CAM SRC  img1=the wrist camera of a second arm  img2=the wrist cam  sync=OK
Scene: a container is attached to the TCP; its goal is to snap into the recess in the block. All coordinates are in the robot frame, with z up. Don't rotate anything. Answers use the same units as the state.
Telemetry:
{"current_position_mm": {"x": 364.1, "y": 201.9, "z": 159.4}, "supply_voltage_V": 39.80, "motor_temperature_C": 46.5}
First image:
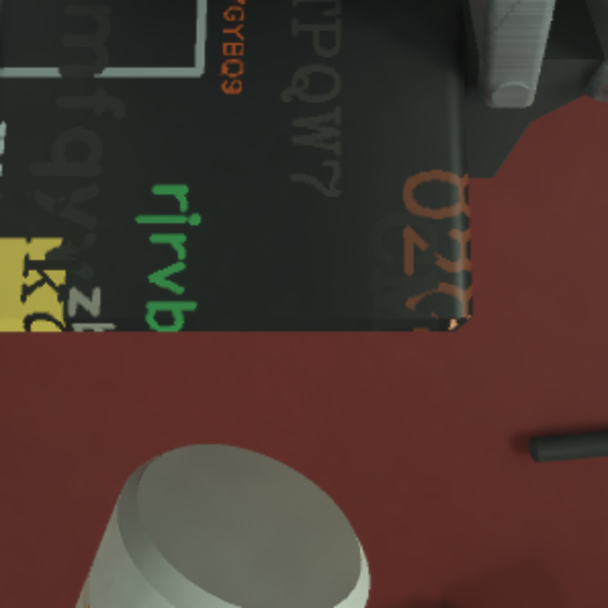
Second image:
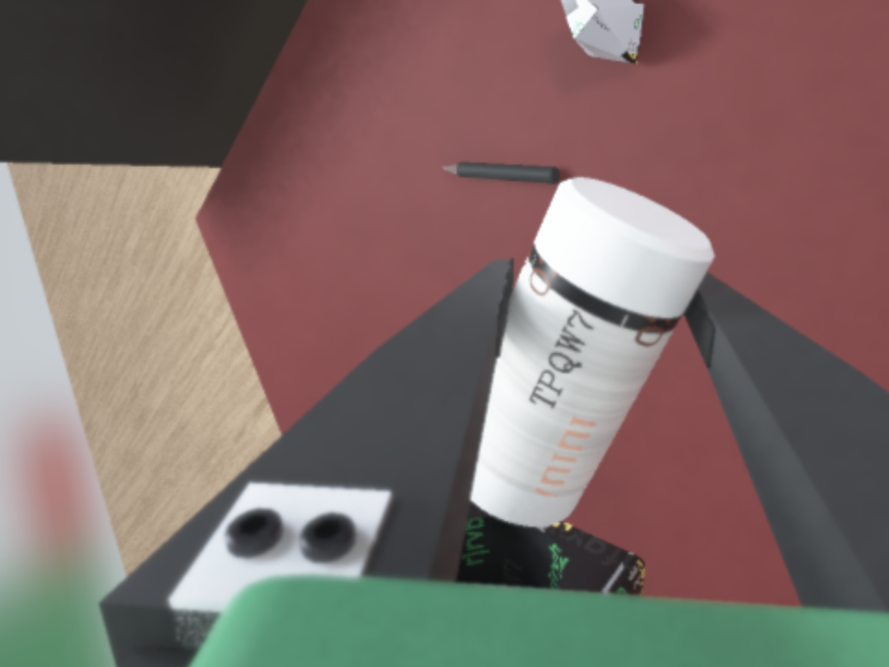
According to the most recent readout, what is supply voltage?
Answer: 39.80 V
